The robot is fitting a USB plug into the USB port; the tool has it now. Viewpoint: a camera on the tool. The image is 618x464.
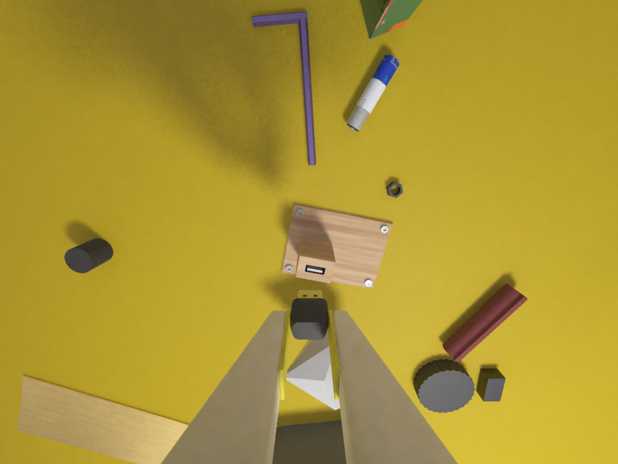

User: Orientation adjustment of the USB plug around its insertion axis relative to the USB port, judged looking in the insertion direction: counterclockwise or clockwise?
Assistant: clockwise

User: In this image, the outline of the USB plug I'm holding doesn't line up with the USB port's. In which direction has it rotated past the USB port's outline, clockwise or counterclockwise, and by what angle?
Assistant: Counterclockwise, 11°.

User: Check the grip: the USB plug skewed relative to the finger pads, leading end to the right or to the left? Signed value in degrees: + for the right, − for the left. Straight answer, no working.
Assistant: +1

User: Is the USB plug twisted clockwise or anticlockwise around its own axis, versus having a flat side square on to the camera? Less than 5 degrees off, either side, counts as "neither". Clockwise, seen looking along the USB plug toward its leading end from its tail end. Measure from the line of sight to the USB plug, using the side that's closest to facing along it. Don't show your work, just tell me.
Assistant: neither

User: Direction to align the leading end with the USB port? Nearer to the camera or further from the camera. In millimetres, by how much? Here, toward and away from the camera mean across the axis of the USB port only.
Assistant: 1 mm further

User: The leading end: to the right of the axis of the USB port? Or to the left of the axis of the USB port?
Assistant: Left

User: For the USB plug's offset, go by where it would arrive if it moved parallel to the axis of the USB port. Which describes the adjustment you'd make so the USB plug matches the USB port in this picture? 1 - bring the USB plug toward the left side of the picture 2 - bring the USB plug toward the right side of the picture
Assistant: 2
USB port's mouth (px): (315, 269)
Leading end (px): (310, 293)
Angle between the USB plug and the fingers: 2 degrees
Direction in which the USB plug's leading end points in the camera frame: [0.02, -0.29, 0.96]
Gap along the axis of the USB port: 30 mm
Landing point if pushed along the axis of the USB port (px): (310, 268)
